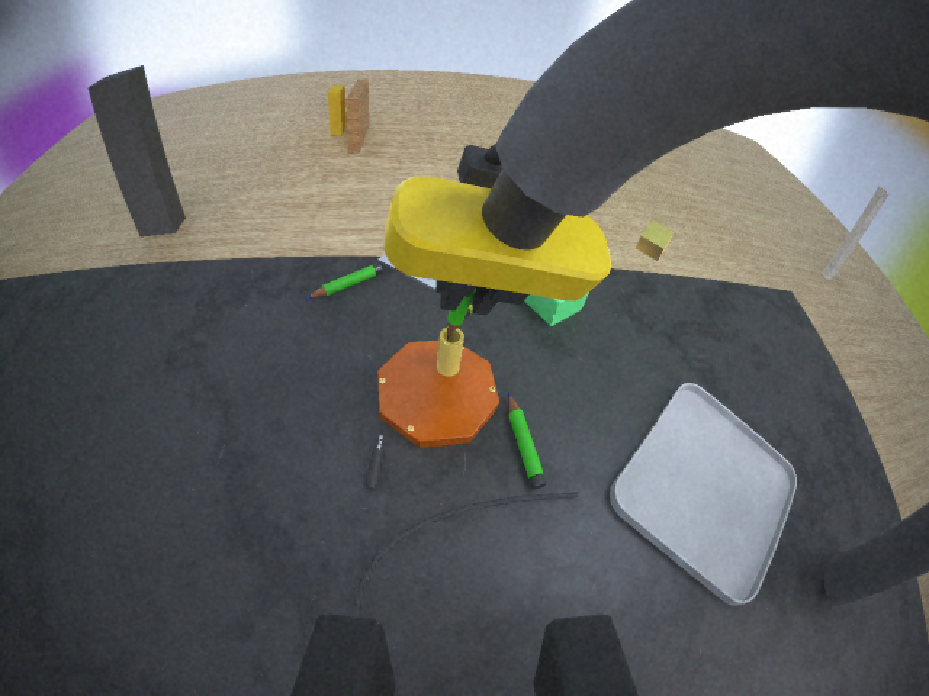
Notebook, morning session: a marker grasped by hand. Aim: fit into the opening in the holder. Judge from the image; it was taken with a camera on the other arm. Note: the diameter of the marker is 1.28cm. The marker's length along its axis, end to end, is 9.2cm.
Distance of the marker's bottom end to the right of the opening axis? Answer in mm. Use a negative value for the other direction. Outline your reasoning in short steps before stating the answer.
Bottom at (447, 338), opening at (451, 335)
Gap along the axis ≈ 0.3 mm
Pushed straight in, it lands at (447, 338)
Its miss has a component of 4.0 px to the left
Scale that way ≈ 1.22 px/mm
Offset = 4.0 / 1.22 = 3.3 mm
Answer: -3.3
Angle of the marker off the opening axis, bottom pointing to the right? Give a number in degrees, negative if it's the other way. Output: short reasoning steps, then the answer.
Bottom at (447, 338)
30 mm back along its center line: (457, 312)
If it were straight, that would be at (450, 313)
The difference has a component of 7.1 px to the right
At about 1.31 px/mm, that's 7.1 / 1.31 = 5.4 mm
Its tail end leans asin(5.4 / 30) = 10° that way, so its bottom points to the left
Answer: -10
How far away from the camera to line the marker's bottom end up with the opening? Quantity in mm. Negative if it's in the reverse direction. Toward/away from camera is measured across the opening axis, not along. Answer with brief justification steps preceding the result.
Bottom at (447, 338), opening at (451, 335)
Gap along the axis ≈ 0.3 mm
Pushed straight in, it lands at (447, 338)
Its miss has a component of 3.3 px nearer to the camera
Scale that way ≈ 0.93 px/mm
Offset = 3.3 / 0.93 = 3.5 mm
Answer: +3.5
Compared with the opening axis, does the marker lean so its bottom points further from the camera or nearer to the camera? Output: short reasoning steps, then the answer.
If it were straight, the marker would be seen about 40° from end-on
It's seen about 45° from end-on
Its tail end leans 45 - 40 = 5° further from the camera, so its bottom points nearer to the camera
Answer: nearer
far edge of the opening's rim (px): (452, 329)
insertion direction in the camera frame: [-0.10, 0.62, 0.78]
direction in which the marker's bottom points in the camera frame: [-0.29, 0.65, 0.71]
